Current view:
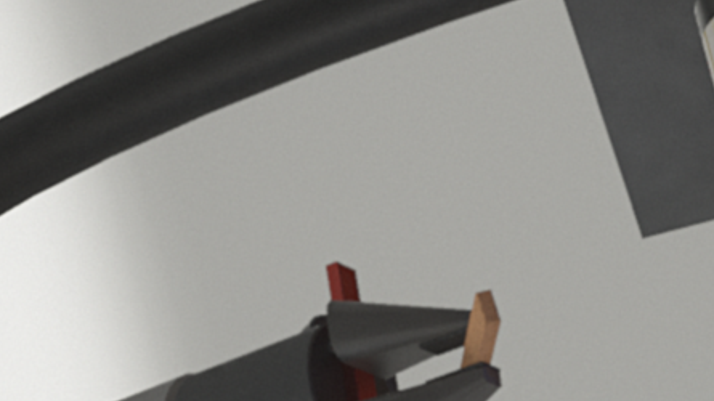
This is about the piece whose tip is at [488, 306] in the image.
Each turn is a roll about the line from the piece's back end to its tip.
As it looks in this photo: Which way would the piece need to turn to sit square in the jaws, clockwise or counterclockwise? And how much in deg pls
6° clockwise
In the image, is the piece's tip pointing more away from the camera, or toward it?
Toward
